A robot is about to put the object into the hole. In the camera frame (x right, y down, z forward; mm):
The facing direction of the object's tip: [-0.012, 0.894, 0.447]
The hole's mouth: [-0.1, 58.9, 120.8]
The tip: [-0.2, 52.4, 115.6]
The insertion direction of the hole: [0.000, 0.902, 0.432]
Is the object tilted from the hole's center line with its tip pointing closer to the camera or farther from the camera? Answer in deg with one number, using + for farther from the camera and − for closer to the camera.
0.9
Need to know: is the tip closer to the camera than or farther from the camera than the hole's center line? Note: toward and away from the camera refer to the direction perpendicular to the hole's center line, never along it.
Closer
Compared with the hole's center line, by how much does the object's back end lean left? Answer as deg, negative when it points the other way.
-0.7
